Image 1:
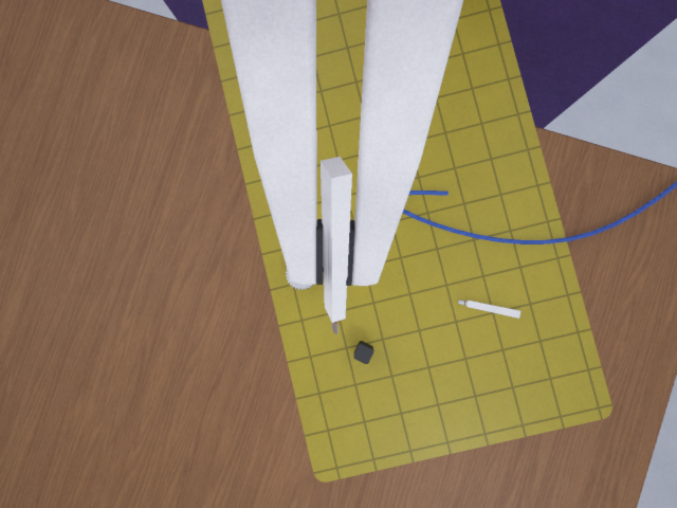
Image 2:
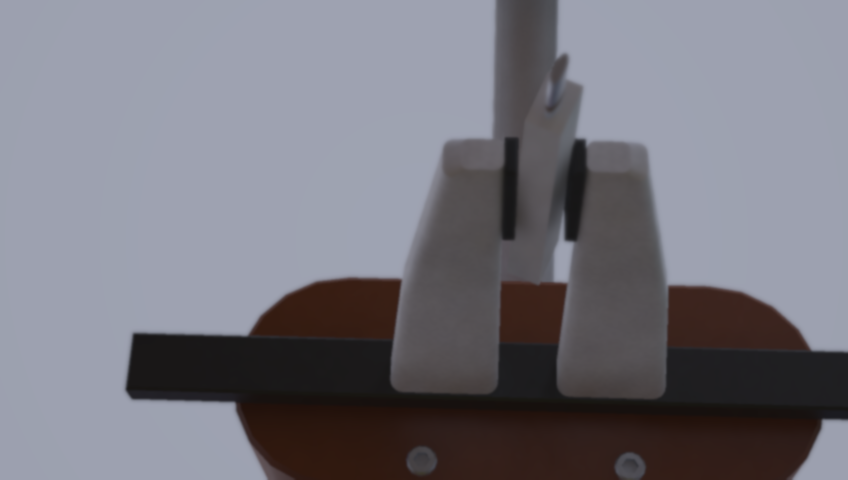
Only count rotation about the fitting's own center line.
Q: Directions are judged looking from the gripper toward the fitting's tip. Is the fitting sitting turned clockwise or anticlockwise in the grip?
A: anticlockwise
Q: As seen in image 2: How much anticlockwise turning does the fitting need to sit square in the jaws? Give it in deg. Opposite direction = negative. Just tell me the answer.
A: 22
